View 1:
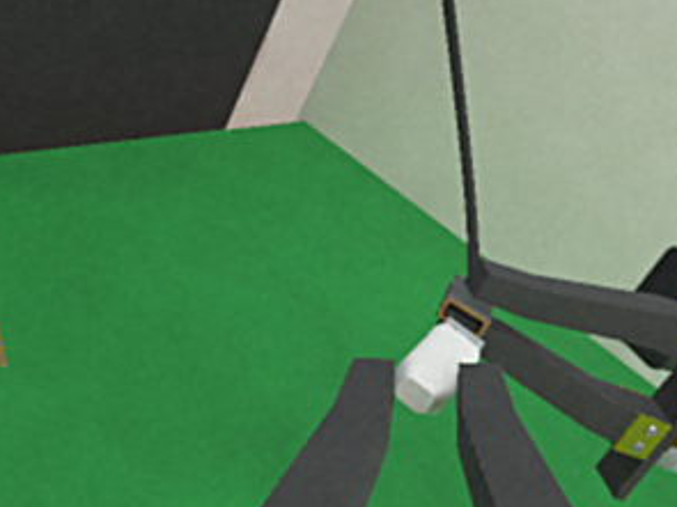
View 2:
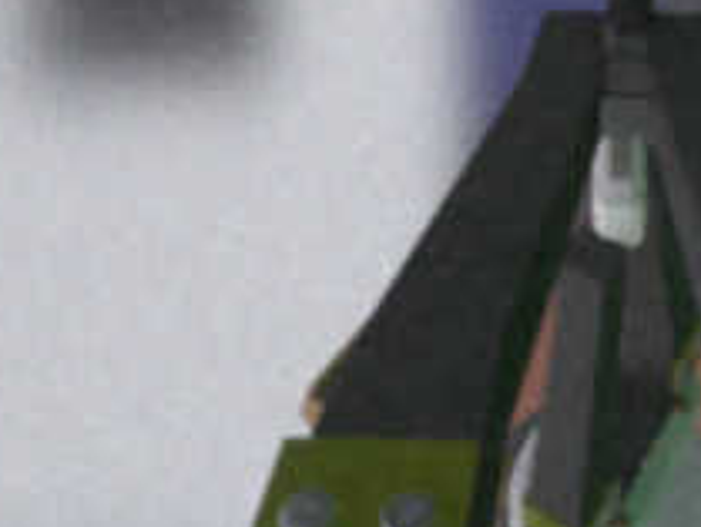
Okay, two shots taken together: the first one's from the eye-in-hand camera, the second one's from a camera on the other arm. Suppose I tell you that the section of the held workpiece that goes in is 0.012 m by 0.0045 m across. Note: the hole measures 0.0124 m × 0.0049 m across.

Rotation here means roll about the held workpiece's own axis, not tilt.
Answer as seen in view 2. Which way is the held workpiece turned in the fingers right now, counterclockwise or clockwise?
Counterclockwise
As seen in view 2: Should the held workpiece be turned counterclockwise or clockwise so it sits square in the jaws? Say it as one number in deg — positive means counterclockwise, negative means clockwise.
-31.4
